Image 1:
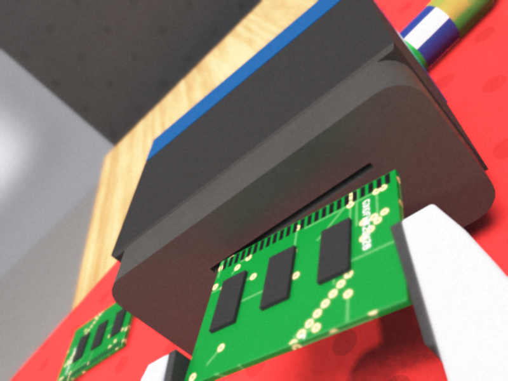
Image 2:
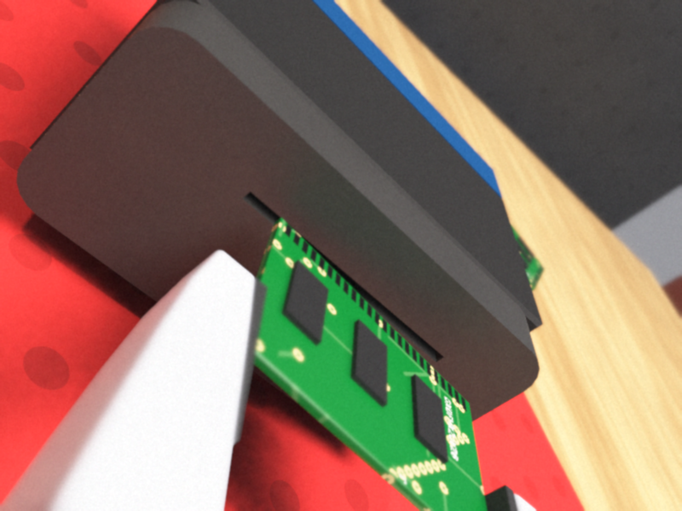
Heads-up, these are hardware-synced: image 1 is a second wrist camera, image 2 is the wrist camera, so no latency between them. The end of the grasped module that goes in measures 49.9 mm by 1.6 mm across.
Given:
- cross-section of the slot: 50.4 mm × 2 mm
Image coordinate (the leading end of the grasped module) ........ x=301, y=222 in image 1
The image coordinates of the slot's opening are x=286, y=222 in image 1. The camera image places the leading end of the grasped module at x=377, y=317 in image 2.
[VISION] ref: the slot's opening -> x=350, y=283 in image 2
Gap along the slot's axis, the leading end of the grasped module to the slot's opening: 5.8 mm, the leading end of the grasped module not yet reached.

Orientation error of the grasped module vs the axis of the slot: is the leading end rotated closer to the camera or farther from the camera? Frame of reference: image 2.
Farther

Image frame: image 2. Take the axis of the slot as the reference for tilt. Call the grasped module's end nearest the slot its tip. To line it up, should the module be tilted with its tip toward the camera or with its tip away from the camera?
Tilt it 8° with its tip toward the camera.
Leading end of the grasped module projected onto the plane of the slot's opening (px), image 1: x=300, y=207
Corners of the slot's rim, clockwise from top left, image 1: x=210, y=268, x=369, y=162, x=374, y=168, x=215, y=272
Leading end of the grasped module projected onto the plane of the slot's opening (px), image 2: x=376, y=297
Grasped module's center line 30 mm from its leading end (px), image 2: x=375, y=433

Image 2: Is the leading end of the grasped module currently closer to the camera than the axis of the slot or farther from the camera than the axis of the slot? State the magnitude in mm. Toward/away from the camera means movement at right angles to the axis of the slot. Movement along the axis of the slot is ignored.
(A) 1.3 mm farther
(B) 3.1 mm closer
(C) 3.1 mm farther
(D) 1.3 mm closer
C

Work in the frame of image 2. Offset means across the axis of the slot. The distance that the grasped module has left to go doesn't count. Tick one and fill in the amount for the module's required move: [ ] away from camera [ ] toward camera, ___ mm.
Toward camera, 3.1 mm

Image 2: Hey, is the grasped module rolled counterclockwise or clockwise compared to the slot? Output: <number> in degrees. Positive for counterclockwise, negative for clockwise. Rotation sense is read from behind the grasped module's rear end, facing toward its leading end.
-1

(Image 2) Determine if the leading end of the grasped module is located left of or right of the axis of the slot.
Right

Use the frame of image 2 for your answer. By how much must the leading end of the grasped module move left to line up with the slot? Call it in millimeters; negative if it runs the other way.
+4.7
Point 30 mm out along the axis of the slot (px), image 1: x=290, y=315
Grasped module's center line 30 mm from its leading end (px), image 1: x=287, y=323
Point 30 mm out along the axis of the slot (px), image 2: x=347, y=407
